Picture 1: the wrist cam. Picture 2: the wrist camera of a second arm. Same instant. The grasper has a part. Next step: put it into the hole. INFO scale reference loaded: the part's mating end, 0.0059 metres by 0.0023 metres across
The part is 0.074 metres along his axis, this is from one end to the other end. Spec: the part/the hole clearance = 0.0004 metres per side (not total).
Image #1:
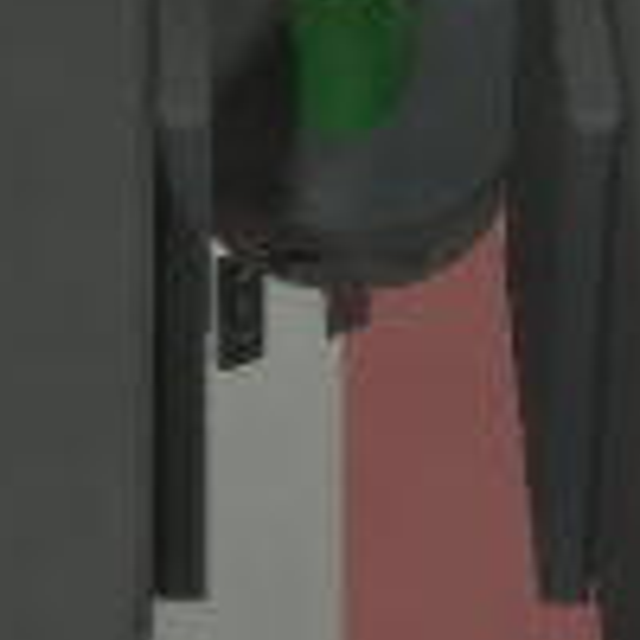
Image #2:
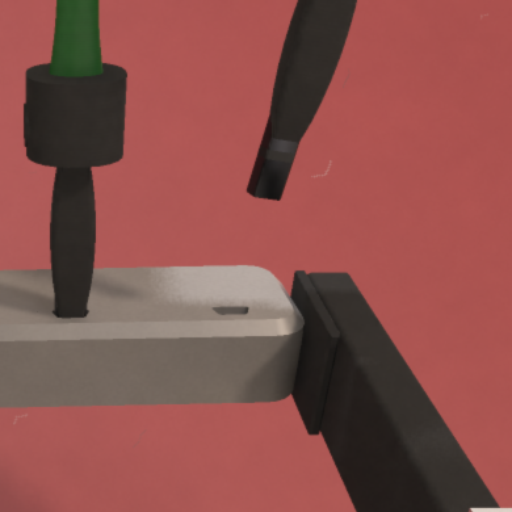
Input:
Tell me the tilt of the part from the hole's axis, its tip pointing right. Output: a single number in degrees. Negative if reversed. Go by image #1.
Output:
-1
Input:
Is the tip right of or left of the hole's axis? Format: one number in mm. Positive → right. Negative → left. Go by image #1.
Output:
6.4
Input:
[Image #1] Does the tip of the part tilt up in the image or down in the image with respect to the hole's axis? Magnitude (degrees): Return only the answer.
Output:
down, 10 degrees
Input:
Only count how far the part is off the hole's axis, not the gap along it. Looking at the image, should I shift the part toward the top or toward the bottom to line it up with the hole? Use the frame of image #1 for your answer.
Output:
Shift it toward the bottom of the image.
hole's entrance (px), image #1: (240,313)
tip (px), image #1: (347,283)
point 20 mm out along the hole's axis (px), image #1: (225,308)
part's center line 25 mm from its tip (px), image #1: (348,179)
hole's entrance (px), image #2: (231,310)
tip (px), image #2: (265,196)
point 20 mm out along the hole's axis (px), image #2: (244,204)
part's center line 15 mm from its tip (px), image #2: (294,103)
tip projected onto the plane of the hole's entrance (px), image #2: (247,327)
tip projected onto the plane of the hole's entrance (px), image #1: (352,291)
